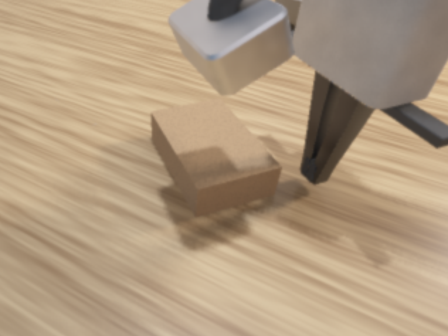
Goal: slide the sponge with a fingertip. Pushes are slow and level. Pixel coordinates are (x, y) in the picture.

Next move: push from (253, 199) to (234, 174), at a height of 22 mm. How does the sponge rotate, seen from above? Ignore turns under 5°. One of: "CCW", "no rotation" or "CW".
no rotation
